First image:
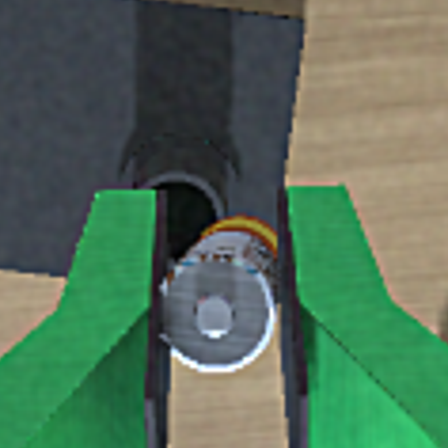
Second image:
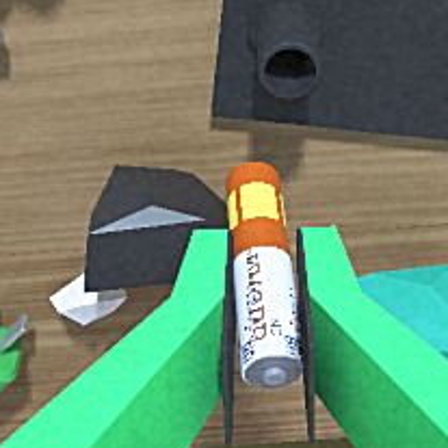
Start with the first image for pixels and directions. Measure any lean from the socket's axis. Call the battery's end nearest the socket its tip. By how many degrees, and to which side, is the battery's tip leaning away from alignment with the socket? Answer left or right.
4.0 degrees, right
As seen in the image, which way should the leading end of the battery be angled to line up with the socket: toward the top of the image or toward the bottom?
top
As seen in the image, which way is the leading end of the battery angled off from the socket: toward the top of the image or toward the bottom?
bottom
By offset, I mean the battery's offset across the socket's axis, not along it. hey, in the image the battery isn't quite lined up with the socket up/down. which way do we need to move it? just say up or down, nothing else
down
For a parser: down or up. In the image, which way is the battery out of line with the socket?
up
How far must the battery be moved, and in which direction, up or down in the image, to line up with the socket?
2.6 mm down
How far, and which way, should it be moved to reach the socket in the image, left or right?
8.6 mm left
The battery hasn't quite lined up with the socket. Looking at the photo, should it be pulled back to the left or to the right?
It should be pulled back to the left.
